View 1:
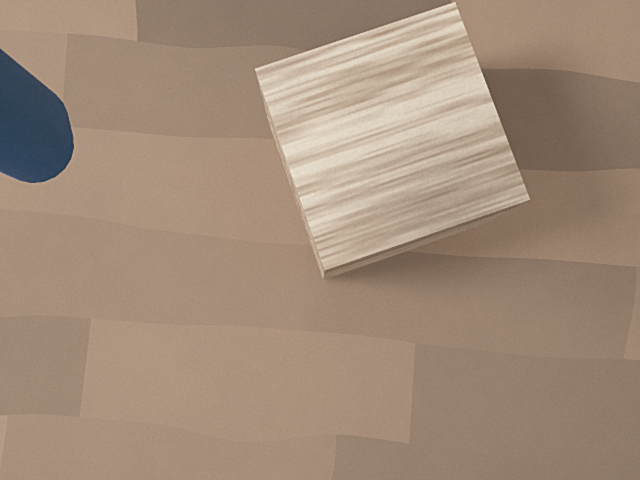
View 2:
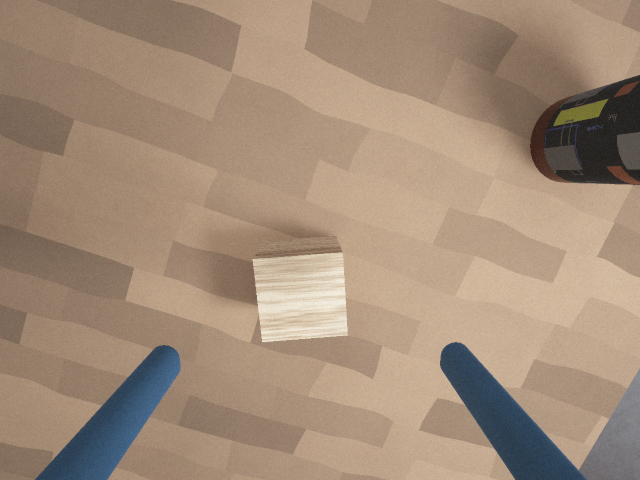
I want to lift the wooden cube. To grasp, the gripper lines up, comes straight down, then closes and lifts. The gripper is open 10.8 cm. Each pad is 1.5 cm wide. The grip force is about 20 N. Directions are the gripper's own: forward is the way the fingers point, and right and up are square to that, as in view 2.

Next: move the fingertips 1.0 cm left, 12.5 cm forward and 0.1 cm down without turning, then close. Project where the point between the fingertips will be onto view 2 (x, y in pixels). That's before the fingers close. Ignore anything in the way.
[298, 272]

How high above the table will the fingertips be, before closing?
0.5 cm

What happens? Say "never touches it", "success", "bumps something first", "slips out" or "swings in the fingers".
success

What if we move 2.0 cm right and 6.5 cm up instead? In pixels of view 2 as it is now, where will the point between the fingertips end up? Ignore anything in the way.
[363, 203]
